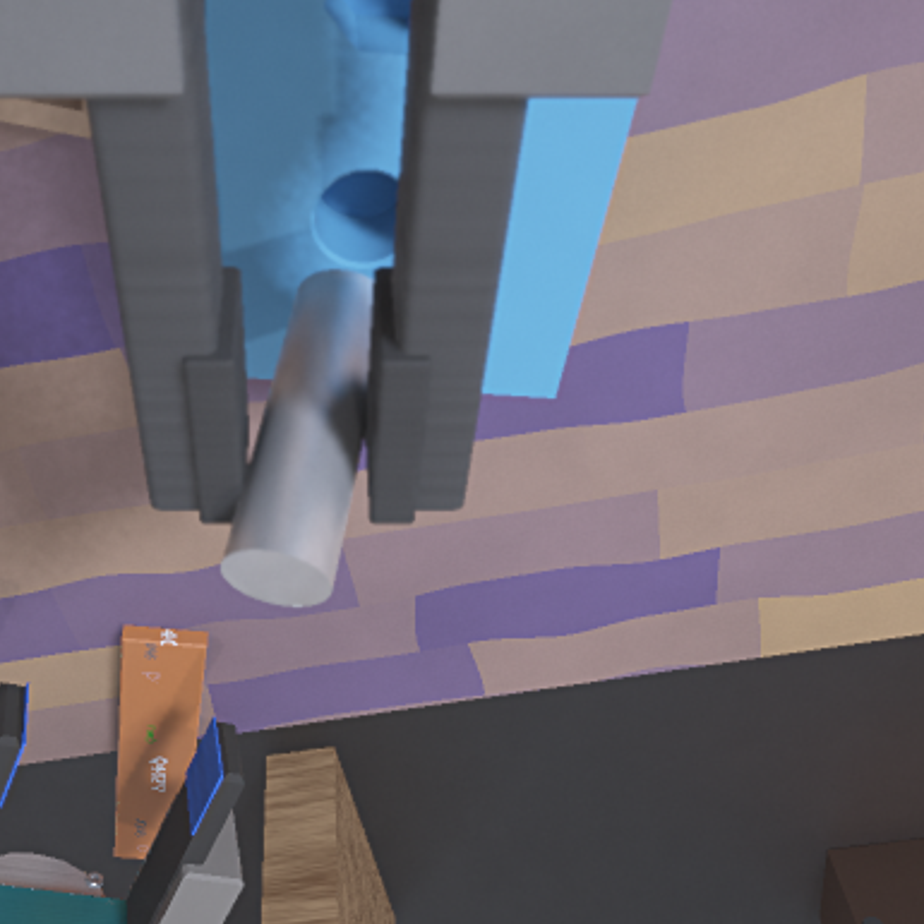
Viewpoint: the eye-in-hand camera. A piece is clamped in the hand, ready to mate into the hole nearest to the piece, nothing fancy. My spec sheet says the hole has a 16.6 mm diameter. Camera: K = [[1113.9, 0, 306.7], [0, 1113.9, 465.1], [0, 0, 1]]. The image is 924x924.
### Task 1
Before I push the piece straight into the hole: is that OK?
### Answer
No. Swing the piece's back end 13° right and 16° toward the camera, pivoting on its tip. Move the piece 4.4 mm right and 9.9 mm toward the camera. Then guide it straight in.
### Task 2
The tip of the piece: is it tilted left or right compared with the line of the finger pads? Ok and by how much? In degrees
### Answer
12° right
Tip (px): [343, 303]
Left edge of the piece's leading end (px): [296, 299]
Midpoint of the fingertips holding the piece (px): [307, 475]
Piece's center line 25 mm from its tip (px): [313, 425]
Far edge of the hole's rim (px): [367, 264]
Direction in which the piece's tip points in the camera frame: [0.20, -0.82, 0.54]
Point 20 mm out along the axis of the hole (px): [370, 282]
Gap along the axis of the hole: 9.2 mm
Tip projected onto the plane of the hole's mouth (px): [342, 275]
